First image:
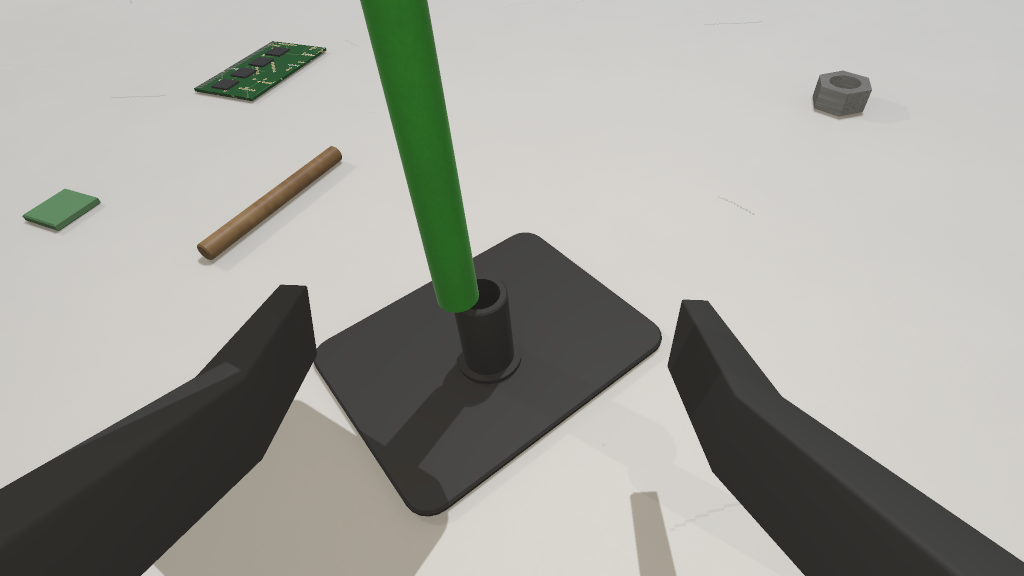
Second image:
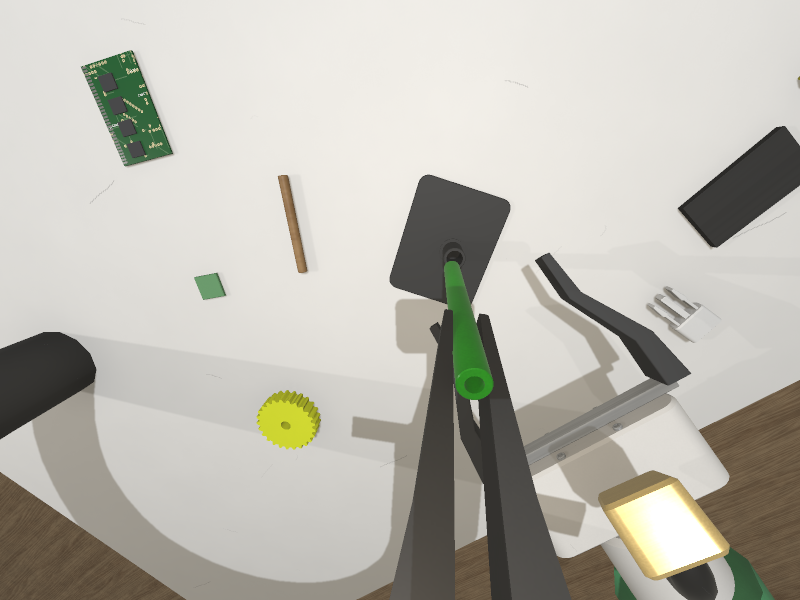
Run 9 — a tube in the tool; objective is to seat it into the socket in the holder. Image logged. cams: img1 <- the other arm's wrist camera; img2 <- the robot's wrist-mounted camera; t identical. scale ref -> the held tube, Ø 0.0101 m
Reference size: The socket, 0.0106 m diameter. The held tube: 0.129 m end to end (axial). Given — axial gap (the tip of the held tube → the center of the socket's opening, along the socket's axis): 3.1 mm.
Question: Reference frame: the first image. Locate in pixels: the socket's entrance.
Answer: (479, 293)
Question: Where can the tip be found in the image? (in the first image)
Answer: (458, 296)
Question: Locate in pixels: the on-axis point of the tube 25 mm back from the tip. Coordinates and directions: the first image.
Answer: (440, 214)
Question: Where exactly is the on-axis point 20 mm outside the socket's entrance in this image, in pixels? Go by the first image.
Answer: (469, 232)
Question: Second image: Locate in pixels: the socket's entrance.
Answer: (454, 258)
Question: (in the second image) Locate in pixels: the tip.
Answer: (451, 268)
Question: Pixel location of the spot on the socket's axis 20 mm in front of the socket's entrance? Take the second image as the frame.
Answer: (456, 265)
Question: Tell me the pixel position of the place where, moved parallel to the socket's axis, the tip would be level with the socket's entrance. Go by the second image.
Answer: (451, 267)
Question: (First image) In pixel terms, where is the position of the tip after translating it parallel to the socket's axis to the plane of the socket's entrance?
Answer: (459, 305)
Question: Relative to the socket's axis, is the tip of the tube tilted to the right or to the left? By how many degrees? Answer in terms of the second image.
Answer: 1 deg right
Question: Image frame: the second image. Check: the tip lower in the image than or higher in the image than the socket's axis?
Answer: Lower
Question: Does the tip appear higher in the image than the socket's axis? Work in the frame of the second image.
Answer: No
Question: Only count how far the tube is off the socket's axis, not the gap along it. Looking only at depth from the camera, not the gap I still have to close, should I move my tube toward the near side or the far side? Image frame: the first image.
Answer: Toward the far side.
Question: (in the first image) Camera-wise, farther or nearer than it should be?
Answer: Nearer
